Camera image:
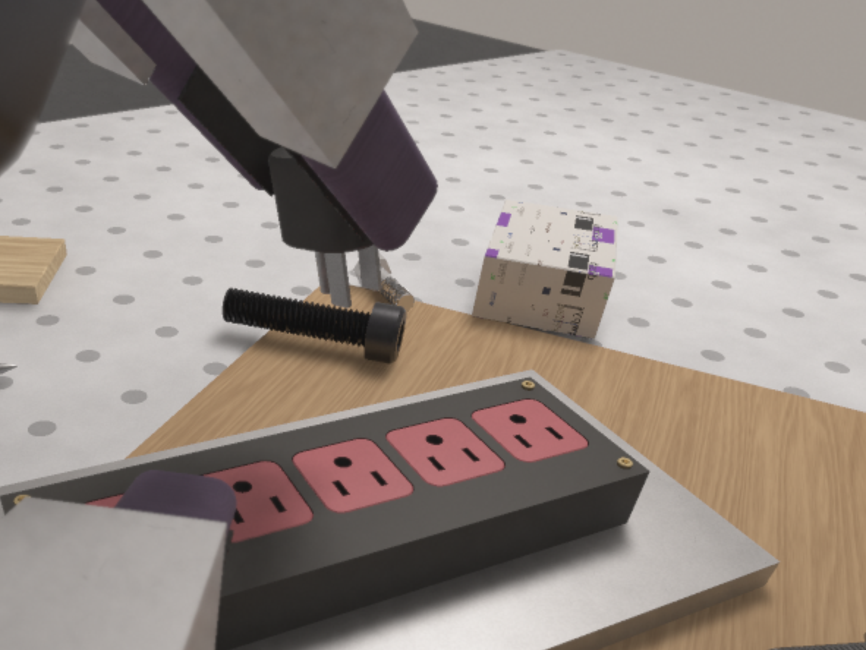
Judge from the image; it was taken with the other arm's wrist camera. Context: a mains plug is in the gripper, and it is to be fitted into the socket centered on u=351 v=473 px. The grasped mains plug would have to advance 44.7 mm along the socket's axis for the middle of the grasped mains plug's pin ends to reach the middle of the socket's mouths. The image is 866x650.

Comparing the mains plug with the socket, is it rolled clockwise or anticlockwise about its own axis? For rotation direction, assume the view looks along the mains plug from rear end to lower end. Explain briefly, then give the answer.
Across its lower end, its midline runs from [326, 304] to [360, 285]
Matched to the socket, that would run from [321, 302] to [365, 287]
So it's rolled about 20° anticlockwise
Final answer: Anticlockwise
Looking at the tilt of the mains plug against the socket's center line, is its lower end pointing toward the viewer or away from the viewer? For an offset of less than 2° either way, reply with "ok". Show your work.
If it were straight, the mains plug would be seen about 65° from end-on
It's seen about 69° from end-on
Its rear end leans 69 - 65 = 4° away from the viewer, so its lower end points toward the viewer
Final answer: Toward
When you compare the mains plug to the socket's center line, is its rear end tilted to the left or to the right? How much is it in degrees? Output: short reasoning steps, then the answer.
Lower end at [343, 294]
20 mm back along its center line: [334, 222]
If it were straight, that would be at [350, 223]
The difference has a component of 16.4 px to the left
At about 3.75 px/mm, that's 16.4 / 3.75 = 4.4 mm
Its rear end leans asin(4.4 / 20) = 13° that way, so its lower end points to the right
Final answer: 13° left
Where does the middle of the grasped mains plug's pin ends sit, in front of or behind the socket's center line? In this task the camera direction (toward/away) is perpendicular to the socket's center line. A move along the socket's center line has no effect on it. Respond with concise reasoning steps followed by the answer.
Lower end at [343, 294], socket at [351, 473]
Gap along the axis ≈ 44.7 mm
Pushed straight in, it lands at [331, 426]
Its miss has a component of 44.5 px away from the viewer
Scale that way ≈ 1.88 px/mm
Offset = 44.5 / 1.88 = 23.7 mm
Final answer: Behind
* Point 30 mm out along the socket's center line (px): [362, 386]
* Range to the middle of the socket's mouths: 23.3 cm
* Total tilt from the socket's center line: 13°
